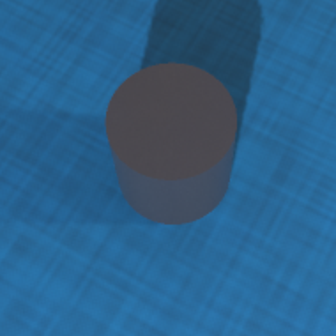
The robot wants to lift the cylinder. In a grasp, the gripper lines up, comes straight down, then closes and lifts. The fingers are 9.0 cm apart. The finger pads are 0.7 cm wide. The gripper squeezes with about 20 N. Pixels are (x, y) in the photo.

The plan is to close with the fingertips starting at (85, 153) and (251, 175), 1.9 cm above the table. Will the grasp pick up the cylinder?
Yes.
